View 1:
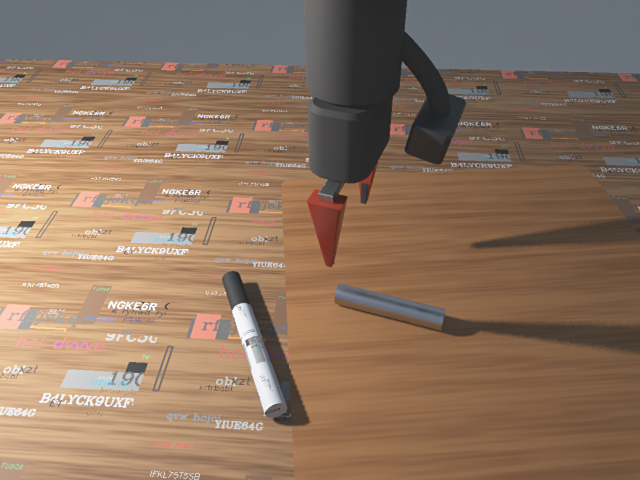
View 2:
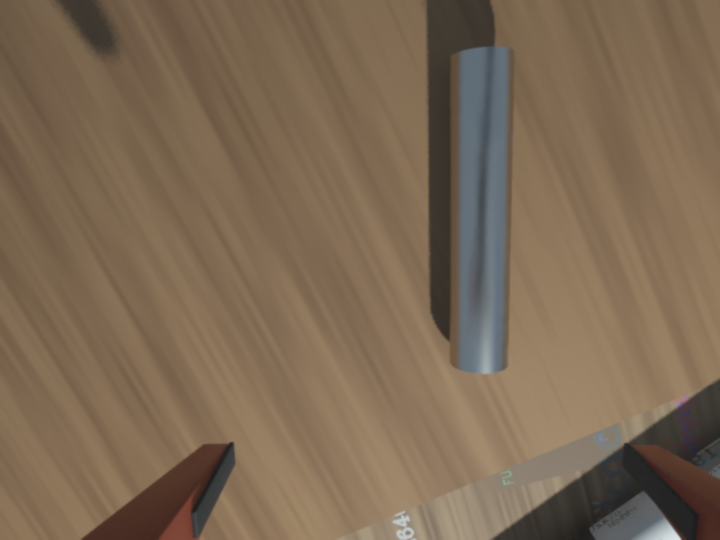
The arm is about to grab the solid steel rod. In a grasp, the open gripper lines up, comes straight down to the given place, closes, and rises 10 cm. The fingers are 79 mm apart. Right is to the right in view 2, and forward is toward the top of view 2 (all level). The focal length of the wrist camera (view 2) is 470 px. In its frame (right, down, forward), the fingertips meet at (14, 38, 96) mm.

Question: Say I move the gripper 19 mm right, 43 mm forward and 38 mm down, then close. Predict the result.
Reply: The fingers miss it, and close on air.

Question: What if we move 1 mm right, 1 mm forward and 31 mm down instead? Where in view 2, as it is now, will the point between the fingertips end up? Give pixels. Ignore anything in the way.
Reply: (416, 385)
